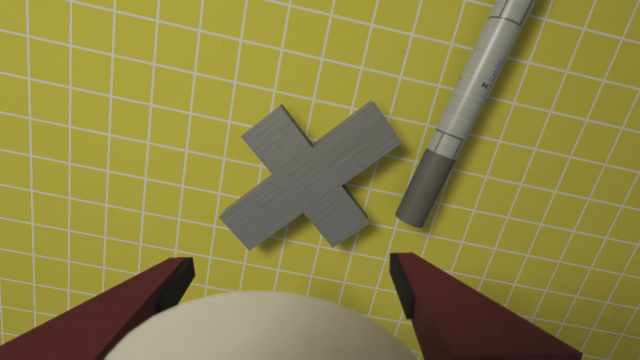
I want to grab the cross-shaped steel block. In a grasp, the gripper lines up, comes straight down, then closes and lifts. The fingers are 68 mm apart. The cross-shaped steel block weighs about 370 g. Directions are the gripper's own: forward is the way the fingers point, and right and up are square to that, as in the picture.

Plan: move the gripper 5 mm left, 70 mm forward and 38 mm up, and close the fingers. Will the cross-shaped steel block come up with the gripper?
No

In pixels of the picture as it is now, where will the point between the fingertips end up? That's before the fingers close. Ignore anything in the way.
(288, 127)

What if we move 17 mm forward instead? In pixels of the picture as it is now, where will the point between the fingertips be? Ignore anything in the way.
(295, 241)

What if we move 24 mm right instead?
(360, 262)

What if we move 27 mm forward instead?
(296, 230)

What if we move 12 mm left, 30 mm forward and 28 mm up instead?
(265, 165)

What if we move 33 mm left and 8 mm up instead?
(193, 244)

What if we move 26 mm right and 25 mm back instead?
(378, 309)

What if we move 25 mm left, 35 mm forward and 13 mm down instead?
(243, 250)
